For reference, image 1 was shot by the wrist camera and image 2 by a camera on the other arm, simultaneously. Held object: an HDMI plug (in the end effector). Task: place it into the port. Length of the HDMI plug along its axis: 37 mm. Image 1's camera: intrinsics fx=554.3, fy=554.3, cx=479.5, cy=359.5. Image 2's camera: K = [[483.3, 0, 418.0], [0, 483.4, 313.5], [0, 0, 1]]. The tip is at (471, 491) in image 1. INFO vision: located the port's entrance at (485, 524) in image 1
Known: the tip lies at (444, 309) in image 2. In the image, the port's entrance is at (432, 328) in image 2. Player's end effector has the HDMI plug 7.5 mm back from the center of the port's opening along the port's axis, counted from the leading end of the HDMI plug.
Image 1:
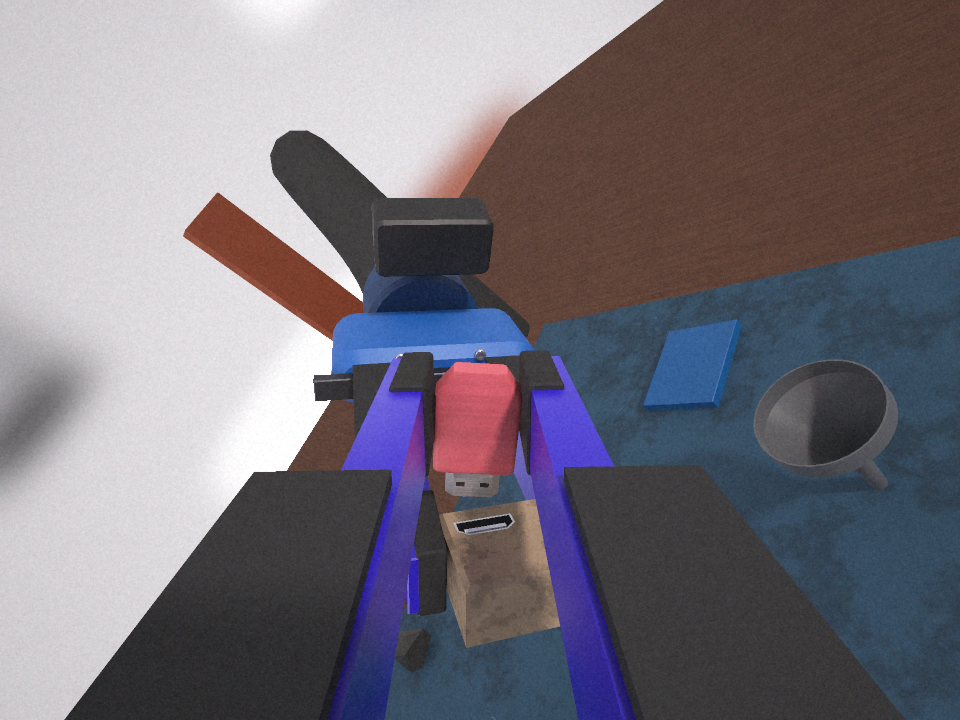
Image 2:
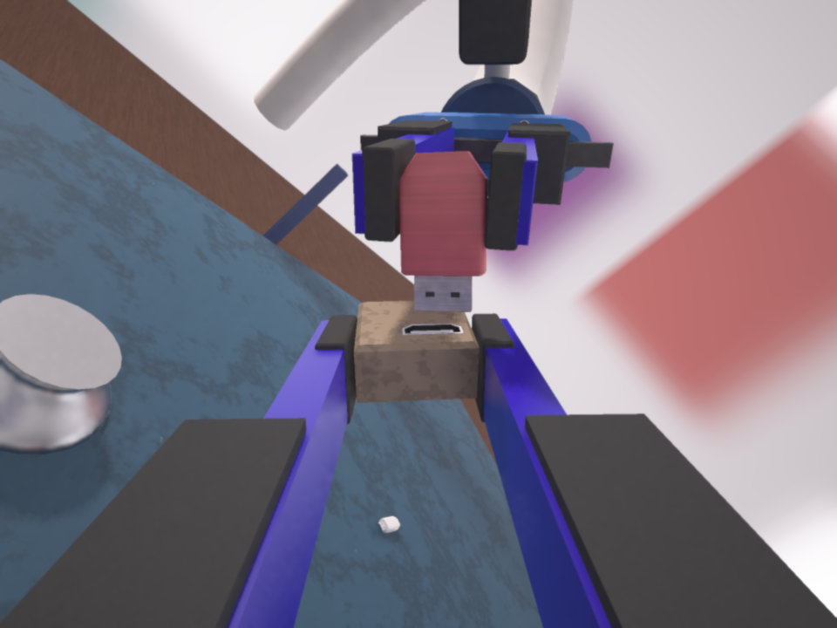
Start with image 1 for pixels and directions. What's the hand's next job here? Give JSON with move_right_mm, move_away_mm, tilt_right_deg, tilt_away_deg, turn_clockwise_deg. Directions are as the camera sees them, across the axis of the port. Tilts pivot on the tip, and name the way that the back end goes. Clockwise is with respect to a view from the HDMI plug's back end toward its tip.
{"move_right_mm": 3.7, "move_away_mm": -4.1, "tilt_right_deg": -3, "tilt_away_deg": 10, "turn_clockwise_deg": -16}
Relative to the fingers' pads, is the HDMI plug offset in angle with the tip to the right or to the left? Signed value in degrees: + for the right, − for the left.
-4.2
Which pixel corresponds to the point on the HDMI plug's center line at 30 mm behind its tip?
(478, 394)
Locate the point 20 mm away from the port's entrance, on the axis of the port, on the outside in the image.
(486, 456)
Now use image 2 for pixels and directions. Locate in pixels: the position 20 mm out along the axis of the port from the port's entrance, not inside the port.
(433, 255)
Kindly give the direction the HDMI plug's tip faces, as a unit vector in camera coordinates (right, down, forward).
[0.02, 0.98, 0.22]
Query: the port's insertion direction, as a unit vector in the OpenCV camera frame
[0.00, 0.92, 0.40]
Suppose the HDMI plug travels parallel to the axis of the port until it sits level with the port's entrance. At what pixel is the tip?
(443, 336)
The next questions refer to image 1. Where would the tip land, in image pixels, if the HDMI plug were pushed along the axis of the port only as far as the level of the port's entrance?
(471, 515)
